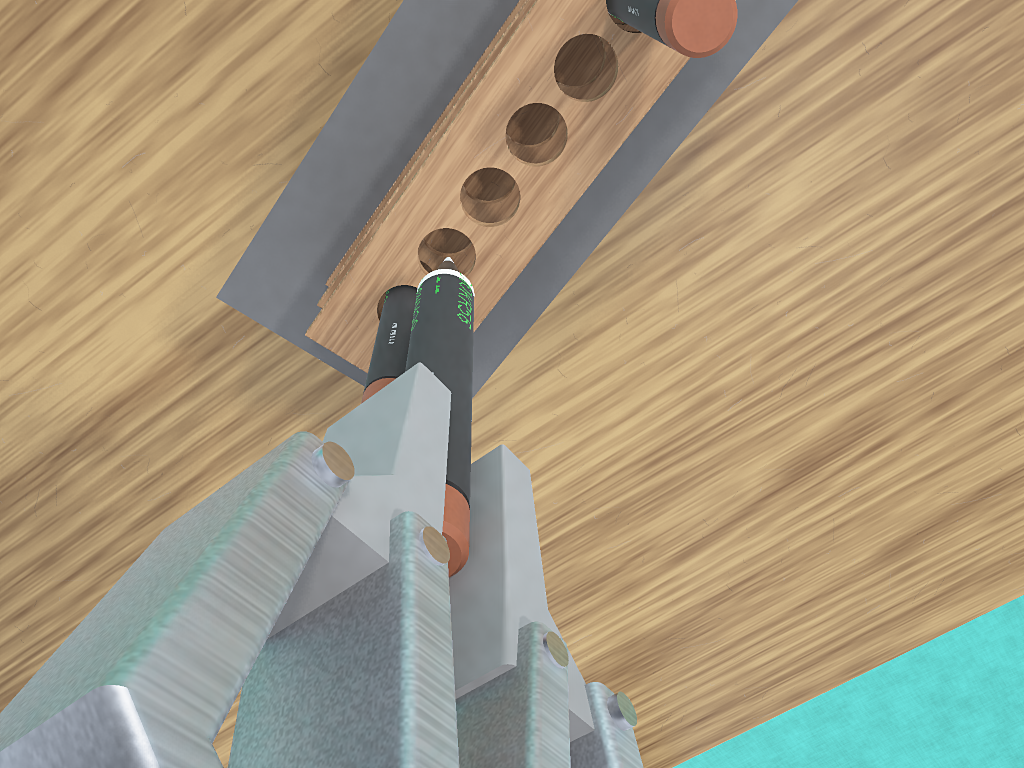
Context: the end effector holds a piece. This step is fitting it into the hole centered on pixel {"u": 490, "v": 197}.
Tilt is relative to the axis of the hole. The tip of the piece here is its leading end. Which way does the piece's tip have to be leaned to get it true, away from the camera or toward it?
Away

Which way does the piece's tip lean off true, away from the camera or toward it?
Toward

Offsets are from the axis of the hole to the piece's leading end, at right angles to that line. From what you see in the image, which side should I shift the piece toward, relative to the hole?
The right

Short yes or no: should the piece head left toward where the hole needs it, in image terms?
No

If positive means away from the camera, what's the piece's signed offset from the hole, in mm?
+8.2 mm

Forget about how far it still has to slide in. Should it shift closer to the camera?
Yes
